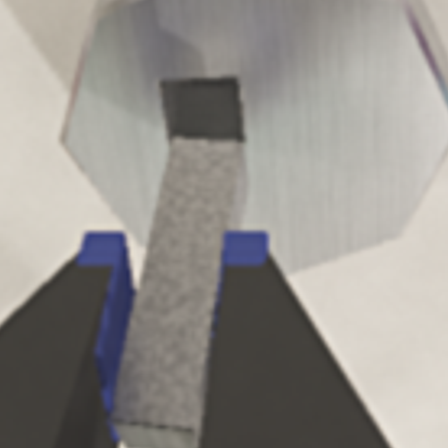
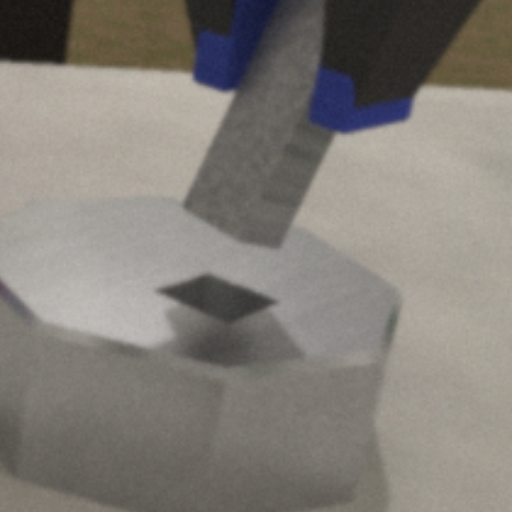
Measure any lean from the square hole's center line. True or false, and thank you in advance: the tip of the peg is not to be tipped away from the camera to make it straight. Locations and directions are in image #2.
False

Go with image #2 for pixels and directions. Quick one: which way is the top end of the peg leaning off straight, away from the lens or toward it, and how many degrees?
Away from the lens, 11°

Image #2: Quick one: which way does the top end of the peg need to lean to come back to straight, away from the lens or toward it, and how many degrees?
Toward the lens, 11°

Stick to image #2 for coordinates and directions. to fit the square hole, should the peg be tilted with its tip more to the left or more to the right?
right

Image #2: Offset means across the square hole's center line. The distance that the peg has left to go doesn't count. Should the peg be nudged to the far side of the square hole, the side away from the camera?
No

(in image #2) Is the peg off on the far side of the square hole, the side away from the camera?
Yes

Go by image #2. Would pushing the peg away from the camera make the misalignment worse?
Yes
